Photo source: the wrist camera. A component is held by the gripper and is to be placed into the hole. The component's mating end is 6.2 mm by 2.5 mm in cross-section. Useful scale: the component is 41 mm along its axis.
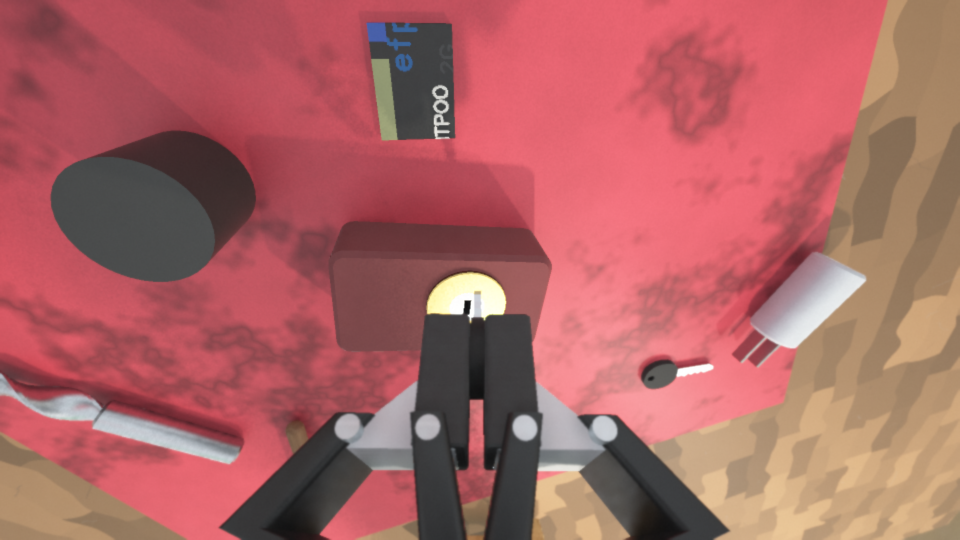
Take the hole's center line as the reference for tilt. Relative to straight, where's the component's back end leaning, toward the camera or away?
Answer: It's leaning toward the camera.
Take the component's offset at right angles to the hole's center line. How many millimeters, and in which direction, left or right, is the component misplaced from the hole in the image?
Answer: 5 mm, right
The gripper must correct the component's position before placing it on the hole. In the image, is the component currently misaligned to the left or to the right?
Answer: To the right
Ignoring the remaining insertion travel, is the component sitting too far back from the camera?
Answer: No.
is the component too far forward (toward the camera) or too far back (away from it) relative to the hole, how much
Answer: too far forward, 10 mm
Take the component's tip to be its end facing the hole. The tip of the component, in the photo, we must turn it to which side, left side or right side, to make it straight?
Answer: left
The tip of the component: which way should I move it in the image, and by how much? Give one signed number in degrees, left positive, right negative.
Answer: 7.9°
